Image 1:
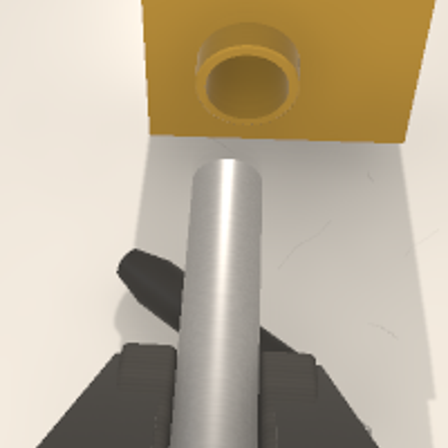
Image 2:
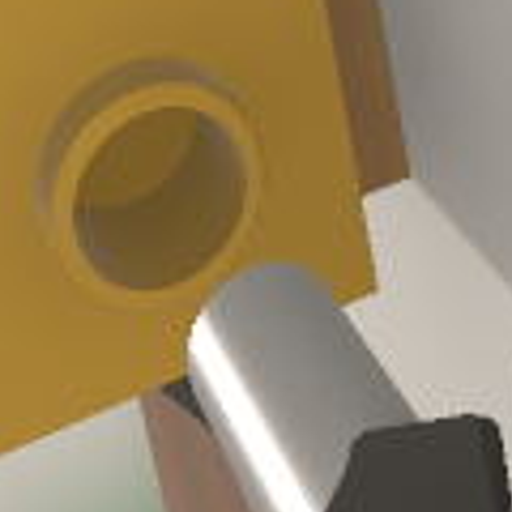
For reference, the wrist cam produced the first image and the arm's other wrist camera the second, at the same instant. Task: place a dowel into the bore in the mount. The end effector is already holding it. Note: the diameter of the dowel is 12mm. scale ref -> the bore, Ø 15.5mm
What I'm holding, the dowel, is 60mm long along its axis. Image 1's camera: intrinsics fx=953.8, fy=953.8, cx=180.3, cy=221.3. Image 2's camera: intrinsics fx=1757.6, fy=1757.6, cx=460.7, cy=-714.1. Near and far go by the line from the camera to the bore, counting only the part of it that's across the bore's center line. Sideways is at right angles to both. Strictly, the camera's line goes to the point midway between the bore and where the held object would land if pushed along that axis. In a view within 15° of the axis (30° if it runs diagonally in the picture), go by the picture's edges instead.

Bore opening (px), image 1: [247, 88]
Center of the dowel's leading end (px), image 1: [227, 178]
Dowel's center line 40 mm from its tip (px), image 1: [217, 378]
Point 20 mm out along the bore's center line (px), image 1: [244, 165]
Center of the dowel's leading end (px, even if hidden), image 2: [259, 335]
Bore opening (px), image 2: [161, 198]
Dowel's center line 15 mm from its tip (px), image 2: [321, 440]
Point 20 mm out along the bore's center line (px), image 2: [222, 305]
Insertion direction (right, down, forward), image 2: [-0.39, 0.06, 0.92]
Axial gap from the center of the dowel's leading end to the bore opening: 21.0 mm
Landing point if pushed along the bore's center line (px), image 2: [191, 220]
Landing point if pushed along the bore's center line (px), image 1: [231, 96]
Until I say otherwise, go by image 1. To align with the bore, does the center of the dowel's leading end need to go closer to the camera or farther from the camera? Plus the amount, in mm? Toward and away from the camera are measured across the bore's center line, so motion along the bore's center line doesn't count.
Closer, 2.2 mm
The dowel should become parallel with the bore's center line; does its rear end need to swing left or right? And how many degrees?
0°
